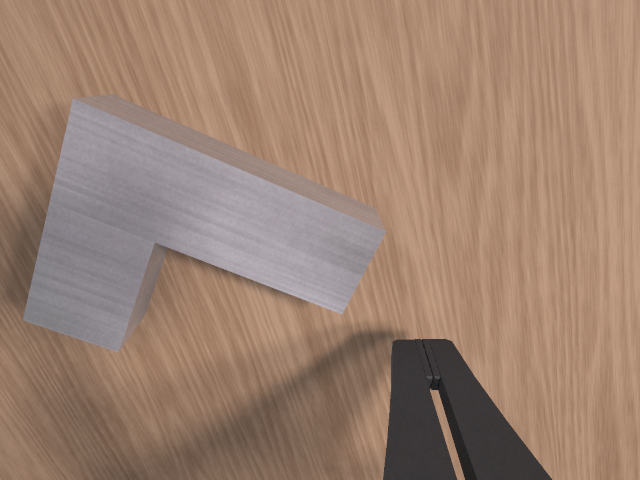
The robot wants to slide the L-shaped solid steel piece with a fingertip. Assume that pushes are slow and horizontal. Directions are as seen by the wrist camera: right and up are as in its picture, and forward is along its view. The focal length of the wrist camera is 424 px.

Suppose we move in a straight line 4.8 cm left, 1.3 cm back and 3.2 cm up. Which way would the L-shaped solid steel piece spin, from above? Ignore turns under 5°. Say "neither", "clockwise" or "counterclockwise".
counterclockwise

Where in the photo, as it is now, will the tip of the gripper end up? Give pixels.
(254, 236)
